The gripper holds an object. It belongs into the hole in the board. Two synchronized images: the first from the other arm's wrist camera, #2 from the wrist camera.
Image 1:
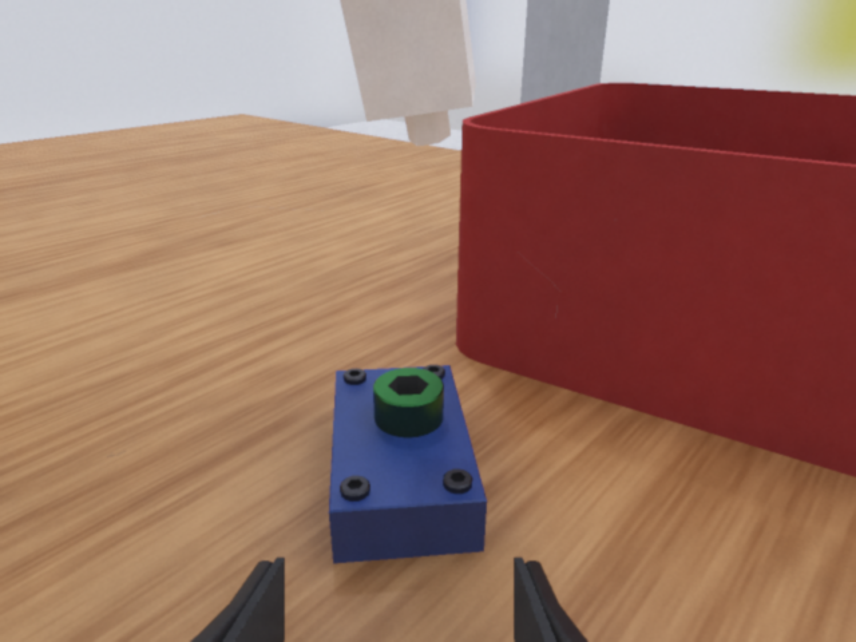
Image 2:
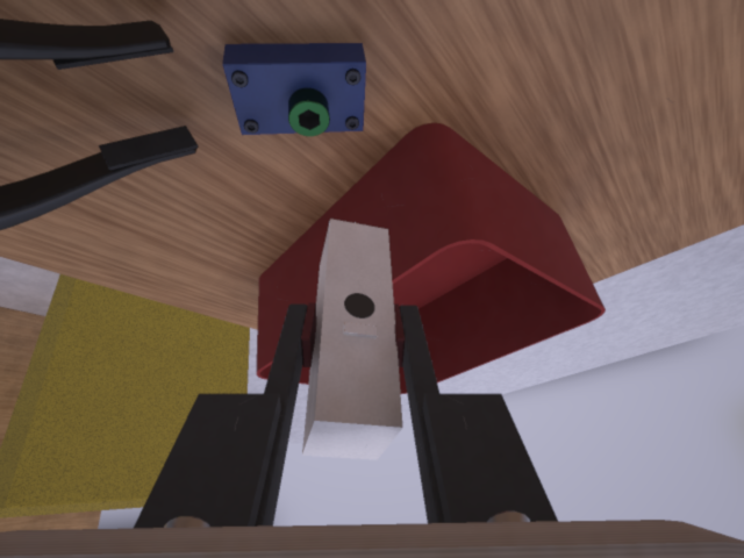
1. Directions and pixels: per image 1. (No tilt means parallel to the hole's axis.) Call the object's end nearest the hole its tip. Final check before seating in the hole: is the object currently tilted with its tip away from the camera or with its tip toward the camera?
It is tilted with its tip 7° away from the camera.
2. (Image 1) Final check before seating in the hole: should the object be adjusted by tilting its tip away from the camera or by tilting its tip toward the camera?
It should be adjusted by tilting its tip 7° toward the camera.
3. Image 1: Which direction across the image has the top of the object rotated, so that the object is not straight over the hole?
Left
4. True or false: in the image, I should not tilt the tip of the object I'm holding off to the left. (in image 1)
False
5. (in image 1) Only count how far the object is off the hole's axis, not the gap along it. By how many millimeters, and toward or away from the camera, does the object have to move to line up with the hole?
13.7 mm toward the camera.
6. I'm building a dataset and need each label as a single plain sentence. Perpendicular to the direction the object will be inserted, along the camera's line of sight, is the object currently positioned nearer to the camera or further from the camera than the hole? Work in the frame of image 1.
It is positioned further from the camera.
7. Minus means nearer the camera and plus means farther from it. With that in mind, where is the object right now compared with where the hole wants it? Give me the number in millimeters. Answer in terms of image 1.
+13.7 mm
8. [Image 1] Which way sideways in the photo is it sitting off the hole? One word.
right
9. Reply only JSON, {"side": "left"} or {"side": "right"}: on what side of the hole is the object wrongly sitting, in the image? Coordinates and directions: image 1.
{"side": "right"}
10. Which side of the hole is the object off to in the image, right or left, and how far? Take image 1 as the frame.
Right, 5.2 mm
